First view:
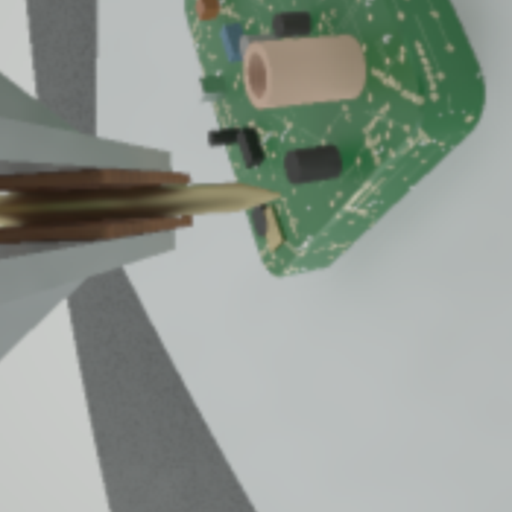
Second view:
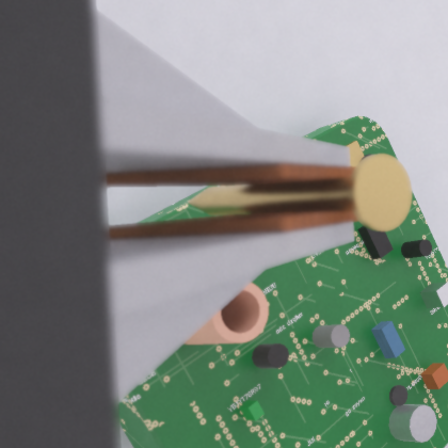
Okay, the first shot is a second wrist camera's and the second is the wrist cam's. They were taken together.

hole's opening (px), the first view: (257, 75)
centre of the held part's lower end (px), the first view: (279, 195)
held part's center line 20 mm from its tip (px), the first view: (148, 201)
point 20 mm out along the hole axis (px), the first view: (136, 88)
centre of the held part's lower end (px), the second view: (190, 202)
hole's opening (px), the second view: (240, 311)
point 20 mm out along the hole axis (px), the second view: (307, 306)
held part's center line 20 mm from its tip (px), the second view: (262, 198)
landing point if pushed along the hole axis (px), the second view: (181, 204)
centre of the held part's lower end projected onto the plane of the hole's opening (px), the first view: (296, 192)

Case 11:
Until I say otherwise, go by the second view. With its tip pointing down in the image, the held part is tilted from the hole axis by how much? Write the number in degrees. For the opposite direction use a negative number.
-6

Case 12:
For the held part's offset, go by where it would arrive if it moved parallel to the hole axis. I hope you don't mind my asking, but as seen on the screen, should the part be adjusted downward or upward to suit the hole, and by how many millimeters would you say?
Downward, 19.5 mm

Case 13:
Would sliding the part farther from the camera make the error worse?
No

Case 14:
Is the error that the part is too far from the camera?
No

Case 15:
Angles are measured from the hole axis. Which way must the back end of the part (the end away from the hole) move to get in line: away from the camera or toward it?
Toward it
